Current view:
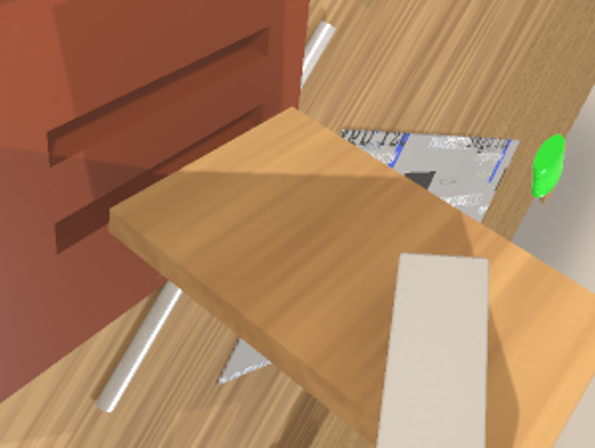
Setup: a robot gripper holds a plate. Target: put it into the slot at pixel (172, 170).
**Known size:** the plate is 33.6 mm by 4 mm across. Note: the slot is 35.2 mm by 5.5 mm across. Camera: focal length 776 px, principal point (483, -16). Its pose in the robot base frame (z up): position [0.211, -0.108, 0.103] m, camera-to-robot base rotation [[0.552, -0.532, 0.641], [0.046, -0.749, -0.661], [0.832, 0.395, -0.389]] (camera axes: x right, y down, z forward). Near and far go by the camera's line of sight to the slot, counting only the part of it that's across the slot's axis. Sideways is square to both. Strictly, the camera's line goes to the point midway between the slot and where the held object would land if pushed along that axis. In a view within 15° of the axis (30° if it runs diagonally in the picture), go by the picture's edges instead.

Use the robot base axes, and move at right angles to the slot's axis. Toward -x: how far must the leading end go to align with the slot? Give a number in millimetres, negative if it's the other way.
5

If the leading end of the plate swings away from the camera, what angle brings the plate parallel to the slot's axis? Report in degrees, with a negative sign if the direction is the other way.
0

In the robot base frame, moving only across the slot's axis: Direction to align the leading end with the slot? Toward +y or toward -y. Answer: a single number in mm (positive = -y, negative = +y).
-2

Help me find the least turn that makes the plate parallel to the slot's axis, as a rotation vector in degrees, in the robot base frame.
[0, 0, 0]

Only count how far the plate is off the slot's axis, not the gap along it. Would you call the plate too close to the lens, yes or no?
No

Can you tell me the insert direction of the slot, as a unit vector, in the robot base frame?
[0.00, 0.00, -1.00]

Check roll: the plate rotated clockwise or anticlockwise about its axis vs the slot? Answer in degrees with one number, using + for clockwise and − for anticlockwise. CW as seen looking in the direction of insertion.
3

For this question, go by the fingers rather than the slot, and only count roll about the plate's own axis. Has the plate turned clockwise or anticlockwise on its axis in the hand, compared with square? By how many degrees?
16° clockwise

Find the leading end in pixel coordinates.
(209, 161)

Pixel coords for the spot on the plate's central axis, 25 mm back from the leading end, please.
(336, 249)

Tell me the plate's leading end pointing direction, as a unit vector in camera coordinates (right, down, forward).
[-0.83, -0.39, 0.39]

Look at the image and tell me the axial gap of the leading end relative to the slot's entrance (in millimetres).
2

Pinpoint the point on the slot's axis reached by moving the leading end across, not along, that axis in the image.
(180, 176)

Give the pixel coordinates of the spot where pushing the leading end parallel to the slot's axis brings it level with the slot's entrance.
(201, 155)
